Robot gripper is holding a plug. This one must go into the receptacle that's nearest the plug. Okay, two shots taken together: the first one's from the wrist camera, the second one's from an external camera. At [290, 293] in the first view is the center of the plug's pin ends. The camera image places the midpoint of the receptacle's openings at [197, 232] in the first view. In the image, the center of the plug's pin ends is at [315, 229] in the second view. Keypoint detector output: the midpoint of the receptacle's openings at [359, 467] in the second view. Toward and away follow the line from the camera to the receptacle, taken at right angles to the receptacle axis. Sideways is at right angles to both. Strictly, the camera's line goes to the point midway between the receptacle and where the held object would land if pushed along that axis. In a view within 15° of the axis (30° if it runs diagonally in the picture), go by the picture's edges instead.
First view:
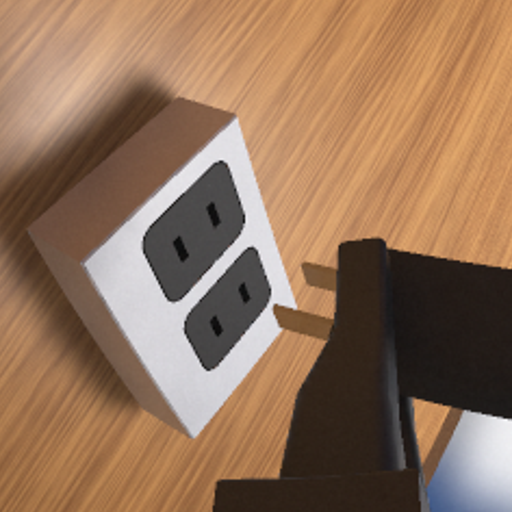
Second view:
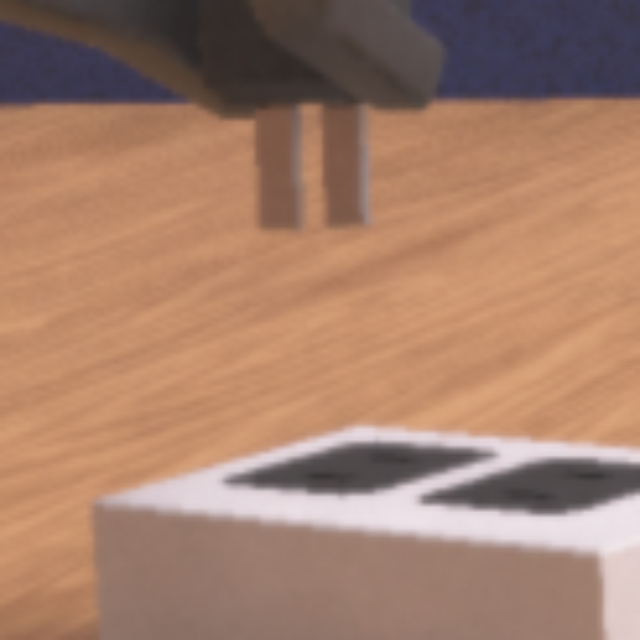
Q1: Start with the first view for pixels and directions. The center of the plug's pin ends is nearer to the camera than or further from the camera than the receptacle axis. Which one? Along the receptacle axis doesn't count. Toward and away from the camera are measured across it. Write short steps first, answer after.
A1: The first view: tip at [290, 293], receptacle at [197, 232]
The second view: tip at [315, 229], receptacle at [359, 467]
Let g be the gap along the axis, d the offset away from the first view's camera, and s the offset downward in the first view
s ≈ 4.6 mm
In the first view it looks 23.0 mm out along the axis: 0.8 g + 0.61 d - 0.01 s = 23.0
In the second view it looks -3.7 mm across the axis (right is positive): 0.99 d - 0.15 s = -3.7
Solving: g = 31.1 mm, d = -3.0 mm
Answer: Nearer
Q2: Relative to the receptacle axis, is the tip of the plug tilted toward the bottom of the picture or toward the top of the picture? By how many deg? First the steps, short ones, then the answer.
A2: Tip at [290, 293]
30 mm back along its center line: [422, 325]
If it were straight, that would be at [417, 342]
The difference has a component of 18.3 px toward the top of the picture
At about 5.05 px/mm, that's 18.3 / 5.05 = 3.6 mm
Its tail end leans asin(3.6 / 30) = 7° that way, so its tip points toward the bottom of the picture
Answer: 7° down
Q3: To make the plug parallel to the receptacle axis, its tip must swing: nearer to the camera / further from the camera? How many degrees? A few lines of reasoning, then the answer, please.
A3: If it were straight, the plug would be seen about 61° from end-on
It's seen about 61° from end-on
Its tail end leans 61 - 61 = 0°
Answer: 0°
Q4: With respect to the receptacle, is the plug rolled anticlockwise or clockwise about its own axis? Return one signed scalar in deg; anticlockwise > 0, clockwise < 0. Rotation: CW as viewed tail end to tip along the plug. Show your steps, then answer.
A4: Across its tip, its midline runs from [274, 318] to [305, 270]
Matched to the receptacle, that would run from [274, 318] to [305, 269]
So it's rolled about 2° clockwise
Answer: -2
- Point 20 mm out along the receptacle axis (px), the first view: [263, 260]
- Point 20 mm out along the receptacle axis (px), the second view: [350, 312]
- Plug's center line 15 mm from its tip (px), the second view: [310, 109]
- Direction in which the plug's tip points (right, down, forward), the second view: [0.04, 1.00, 0.06]
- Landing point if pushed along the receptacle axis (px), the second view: [329, 475]
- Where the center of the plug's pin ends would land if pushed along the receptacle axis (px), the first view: [182, 246]
